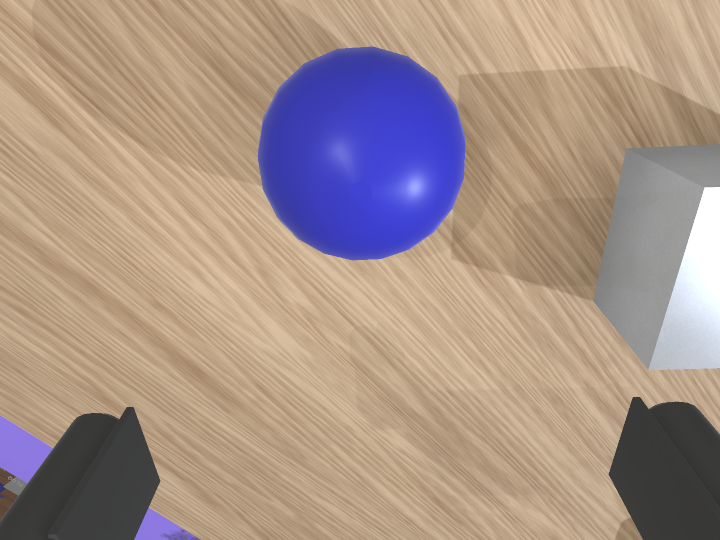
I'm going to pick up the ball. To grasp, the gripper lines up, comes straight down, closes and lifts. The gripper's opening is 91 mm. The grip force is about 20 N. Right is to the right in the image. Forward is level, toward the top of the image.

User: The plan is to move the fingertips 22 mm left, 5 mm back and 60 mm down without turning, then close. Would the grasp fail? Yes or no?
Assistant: Yes

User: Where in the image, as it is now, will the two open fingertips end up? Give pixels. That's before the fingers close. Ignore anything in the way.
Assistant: [160, 302] and [450, 294]

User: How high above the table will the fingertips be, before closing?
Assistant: 63 mm

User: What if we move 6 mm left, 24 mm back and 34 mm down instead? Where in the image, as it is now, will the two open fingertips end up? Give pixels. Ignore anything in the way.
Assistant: [193, 407] and [517, 401]

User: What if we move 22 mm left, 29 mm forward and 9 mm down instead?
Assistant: [17, 292] and [516, 278]
